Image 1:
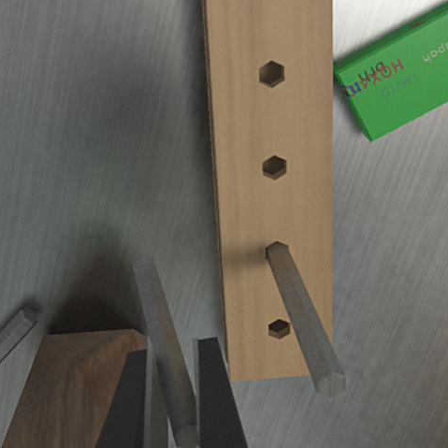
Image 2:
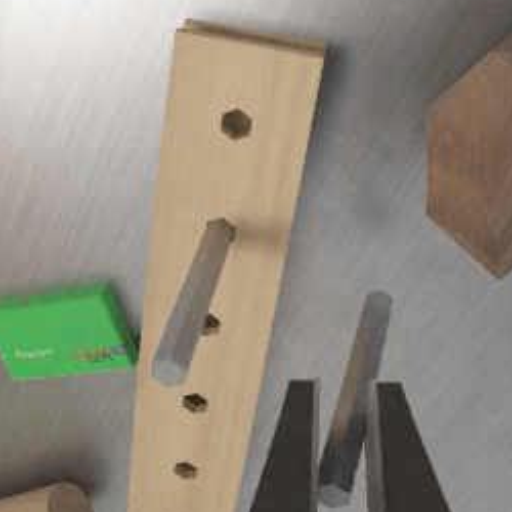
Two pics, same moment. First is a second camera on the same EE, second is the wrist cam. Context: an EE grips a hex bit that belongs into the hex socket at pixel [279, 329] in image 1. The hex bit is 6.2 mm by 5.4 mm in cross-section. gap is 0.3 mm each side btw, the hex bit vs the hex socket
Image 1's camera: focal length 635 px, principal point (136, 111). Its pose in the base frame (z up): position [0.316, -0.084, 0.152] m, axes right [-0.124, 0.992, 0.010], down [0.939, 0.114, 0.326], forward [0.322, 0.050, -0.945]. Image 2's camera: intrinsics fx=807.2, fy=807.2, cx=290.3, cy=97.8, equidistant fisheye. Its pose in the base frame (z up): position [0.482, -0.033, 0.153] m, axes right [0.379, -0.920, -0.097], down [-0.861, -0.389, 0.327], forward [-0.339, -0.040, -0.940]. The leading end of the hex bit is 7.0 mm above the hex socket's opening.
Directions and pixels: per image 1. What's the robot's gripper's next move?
Swing the hex bit's rear end 7 deg left, pivoting on its leading end. Twist it 9 deg clockwise, as seen from its rear end. Shift the hex bit 30.6 mm right and 32.4 mm farther from the camera. Then guide it straight in.
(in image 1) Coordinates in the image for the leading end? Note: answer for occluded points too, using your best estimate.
(143, 263)
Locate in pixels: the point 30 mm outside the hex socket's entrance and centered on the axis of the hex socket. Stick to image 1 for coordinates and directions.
(309, 416)
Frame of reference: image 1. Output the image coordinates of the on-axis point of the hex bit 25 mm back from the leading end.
(160, 326)
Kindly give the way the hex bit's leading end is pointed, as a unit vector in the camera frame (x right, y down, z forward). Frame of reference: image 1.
[-0.13, -0.30, 0.94]
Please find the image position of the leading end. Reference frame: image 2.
(379, 301)
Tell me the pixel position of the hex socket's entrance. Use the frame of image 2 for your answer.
(236, 124)
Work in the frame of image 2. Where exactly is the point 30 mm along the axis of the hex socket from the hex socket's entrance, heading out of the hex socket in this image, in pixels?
(206, 193)
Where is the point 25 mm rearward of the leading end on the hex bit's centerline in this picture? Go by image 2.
(361, 377)
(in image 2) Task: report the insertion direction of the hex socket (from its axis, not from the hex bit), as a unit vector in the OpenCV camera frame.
[0.10, -0.33, 0.94]
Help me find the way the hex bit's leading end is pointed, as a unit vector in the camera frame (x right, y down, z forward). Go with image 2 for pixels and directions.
[0.22, -0.31, 0.93]
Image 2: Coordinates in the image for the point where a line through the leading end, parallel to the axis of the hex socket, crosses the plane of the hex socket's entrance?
(379, 283)
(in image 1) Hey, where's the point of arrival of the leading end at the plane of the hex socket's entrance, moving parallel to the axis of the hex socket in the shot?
(143, 248)
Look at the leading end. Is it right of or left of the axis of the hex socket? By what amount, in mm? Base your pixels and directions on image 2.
33.2 mm right
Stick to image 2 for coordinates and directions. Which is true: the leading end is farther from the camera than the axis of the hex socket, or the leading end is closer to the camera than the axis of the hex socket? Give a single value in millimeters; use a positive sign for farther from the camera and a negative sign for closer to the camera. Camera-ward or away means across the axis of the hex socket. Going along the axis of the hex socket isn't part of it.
29.7
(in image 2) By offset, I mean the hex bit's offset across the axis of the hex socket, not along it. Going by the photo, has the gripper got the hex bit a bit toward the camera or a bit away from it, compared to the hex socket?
A bit away from the camera, 29.7 mm.
